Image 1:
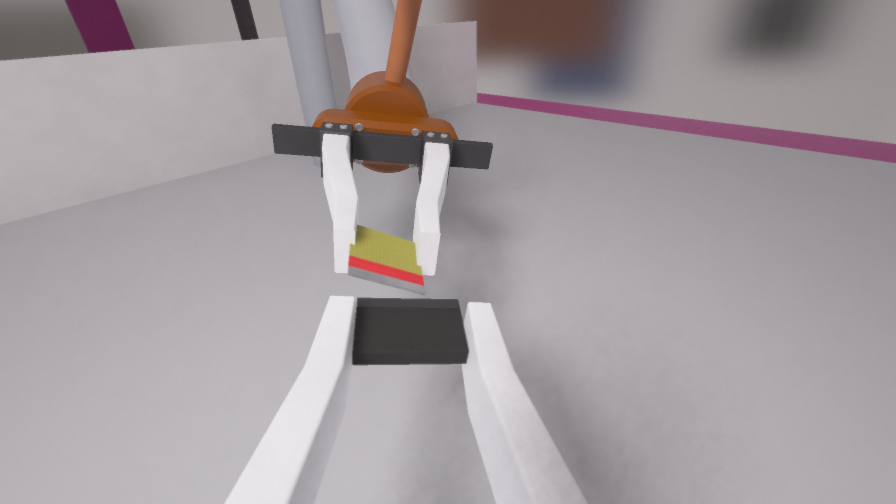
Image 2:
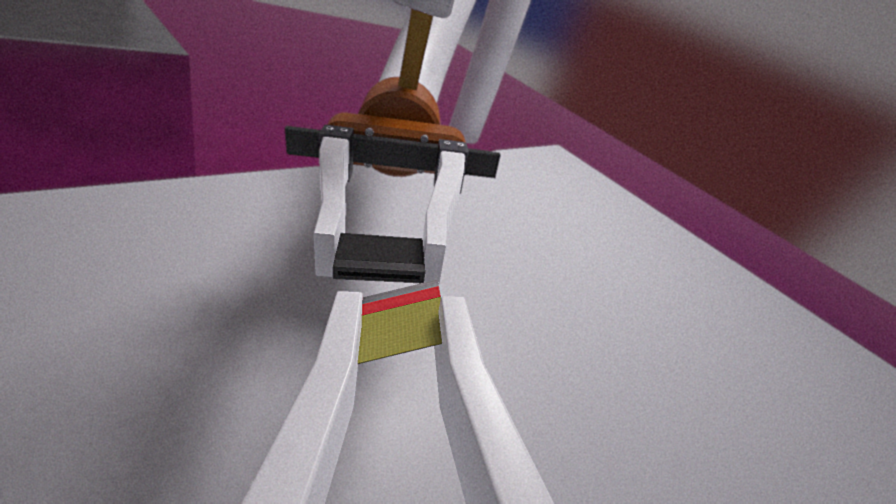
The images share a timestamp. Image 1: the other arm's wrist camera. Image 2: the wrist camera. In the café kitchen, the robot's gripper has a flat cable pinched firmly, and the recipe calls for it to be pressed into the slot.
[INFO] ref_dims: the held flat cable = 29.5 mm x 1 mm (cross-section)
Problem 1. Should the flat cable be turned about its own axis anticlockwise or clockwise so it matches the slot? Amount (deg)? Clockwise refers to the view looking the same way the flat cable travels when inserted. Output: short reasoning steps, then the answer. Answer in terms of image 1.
Across its leading end, its midline runs from (348, 274) to (424, 294)
Matched to the slot, that would run from (346, 284) to (427, 284)
So it's rolled about 19° anticlockwise
Final answer: 19° clockwise

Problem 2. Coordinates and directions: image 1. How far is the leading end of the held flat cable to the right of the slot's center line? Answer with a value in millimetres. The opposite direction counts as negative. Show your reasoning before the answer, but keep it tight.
Leading end at (387, 284), slot at (408, 304)
Gap along the axis ≈ 8.9 mm
Pushed straight in, it lands at (387, 301)
Its miss has a component of 20.3 px to the left
Scale that way ≈ 2.94 px/mm
Offset = 20.3 / 2.94 = 6.9 mm
Final answer: -6.9

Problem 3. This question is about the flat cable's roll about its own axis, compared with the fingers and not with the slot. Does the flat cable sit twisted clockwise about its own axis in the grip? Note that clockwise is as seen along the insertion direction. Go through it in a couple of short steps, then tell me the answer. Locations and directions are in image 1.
Across its leading end, its midline runs from (348, 274) to (424, 294)
Square in the fingers, that would run from (346, 284) to (427, 284)
So it's rolled about 19° anticlockwise
Final answer: no

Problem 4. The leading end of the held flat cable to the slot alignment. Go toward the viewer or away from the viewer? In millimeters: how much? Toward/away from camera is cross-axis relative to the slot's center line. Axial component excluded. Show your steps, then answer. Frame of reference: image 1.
Image 1: leading end at (387, 284), slot at (408, 304)
Image 2: leading end at (398, 289), slot at (379, 276)
Let g be the gap along the axis, d the offset away from image 1's camera, and s the offset to the right in image 1
s ≈ -6.9 mm
In image 1 it looks 7.5 mm out along the axis: 0.67 g - 0.74 d - 0.03 s = 7.5
In image 2 it looks 4.6 mm out along the axis: 0.62 g + 0.78 d - 0.07 s = 4.6
Solving: g = 8.9 mm, d = -1.8 mm
Final answer: 1.8 mm away

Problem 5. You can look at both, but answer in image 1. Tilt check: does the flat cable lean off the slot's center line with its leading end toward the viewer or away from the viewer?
away
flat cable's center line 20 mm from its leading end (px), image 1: (386, 250)
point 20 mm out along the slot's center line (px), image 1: (405, 269)
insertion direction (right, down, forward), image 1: [0.12, 0.57, -0.81]
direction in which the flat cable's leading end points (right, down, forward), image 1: [0.14, 0.62, -0.77]
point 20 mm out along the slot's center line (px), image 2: (377, 312)
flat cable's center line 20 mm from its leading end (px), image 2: (400, 327)
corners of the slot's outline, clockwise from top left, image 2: (337, 271), (419, 276), (419, 280), (337, 275)
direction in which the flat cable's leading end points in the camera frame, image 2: [-0.13, -0.53, 0.84]
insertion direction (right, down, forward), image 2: [-0.10, -0.58, 0.81]
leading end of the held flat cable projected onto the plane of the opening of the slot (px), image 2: (398, 274)

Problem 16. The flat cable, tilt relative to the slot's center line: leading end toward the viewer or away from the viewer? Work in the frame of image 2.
away

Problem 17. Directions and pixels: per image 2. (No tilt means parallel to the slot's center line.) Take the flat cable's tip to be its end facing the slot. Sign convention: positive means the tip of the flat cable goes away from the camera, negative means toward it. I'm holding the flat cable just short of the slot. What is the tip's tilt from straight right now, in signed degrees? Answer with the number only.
3
